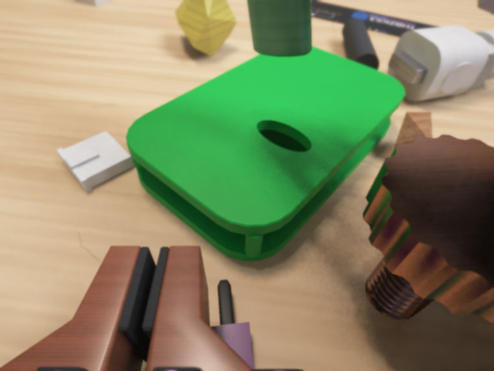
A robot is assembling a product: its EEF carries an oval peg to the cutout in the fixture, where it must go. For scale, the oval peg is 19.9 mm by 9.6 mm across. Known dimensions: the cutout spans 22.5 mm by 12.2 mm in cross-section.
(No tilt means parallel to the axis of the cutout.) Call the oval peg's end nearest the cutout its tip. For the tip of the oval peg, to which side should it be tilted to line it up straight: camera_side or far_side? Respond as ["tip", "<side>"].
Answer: ["tip", "far_side"]
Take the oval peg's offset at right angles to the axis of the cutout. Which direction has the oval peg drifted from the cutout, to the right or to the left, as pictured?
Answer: It has drifted to the left.
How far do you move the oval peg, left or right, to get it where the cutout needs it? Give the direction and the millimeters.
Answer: 4.3 mm right
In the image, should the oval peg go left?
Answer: No
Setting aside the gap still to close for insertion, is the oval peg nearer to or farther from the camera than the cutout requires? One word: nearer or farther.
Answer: farther
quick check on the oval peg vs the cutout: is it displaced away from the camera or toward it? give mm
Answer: away from the camera, 2.4 mm
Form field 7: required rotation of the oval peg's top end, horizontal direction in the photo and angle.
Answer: Right, 12°
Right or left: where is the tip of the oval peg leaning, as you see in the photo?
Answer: right
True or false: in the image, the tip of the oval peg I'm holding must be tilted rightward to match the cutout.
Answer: False
